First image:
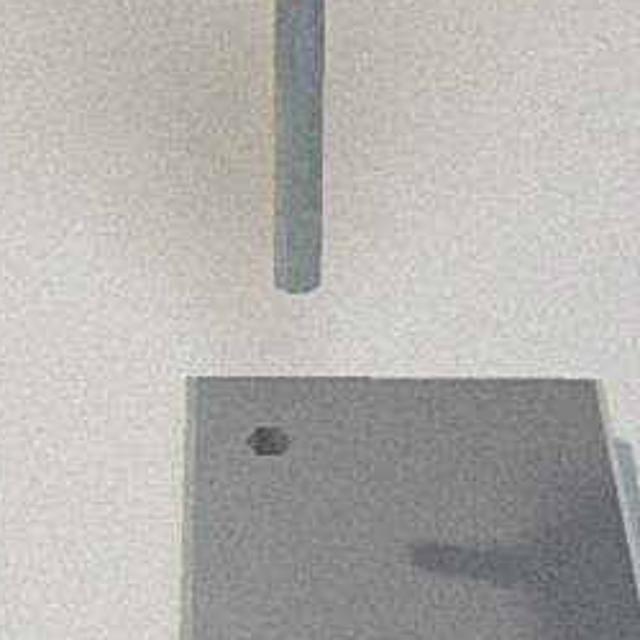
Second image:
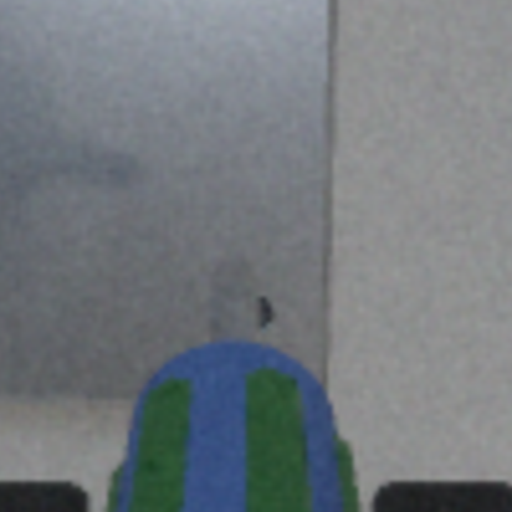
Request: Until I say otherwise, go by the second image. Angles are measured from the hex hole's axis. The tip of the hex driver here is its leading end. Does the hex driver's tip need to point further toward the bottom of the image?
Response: Yes

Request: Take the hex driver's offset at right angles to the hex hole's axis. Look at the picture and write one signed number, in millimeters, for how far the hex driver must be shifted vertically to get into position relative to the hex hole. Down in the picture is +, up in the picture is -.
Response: +7.5 mm

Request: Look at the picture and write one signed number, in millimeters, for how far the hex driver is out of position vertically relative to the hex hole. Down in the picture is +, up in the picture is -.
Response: -7.5 mm

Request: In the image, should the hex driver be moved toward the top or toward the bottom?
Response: Bottom

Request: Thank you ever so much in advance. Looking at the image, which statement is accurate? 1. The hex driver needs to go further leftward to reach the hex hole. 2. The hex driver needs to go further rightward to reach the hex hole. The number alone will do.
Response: 2

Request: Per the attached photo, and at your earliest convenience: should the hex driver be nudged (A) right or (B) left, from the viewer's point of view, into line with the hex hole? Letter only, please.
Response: A

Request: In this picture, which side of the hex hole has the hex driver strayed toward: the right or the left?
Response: It has strayed toward the left.
